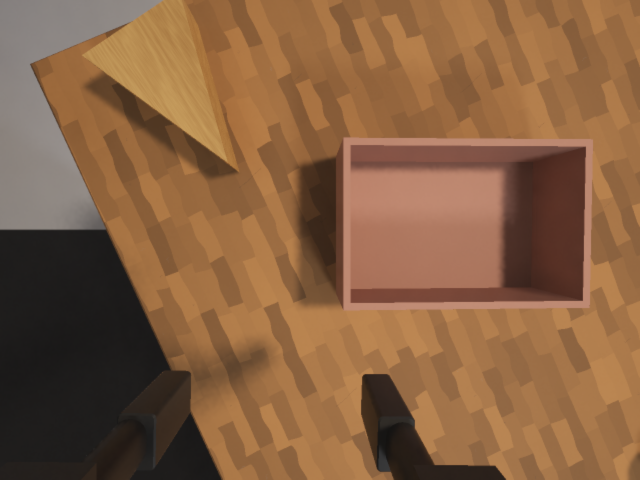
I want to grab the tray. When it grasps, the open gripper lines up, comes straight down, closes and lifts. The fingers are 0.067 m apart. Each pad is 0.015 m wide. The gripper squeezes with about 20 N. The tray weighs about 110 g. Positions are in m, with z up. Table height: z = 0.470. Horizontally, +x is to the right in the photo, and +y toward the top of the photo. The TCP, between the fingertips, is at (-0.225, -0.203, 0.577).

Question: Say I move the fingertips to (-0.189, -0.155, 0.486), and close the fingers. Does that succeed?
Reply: Yes.

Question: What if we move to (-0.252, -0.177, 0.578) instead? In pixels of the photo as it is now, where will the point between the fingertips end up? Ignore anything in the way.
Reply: (204, 331)

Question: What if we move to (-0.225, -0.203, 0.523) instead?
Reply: (285, 348)

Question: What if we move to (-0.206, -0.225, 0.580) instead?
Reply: (324, 453)

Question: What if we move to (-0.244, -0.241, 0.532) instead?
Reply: (246, 428)

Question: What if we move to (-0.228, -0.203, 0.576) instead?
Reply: (269, 393)

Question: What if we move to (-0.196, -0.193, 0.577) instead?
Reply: (350, 367)

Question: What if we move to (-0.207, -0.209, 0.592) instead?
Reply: (324, 430)

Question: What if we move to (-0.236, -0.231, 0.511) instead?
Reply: (267, 391)
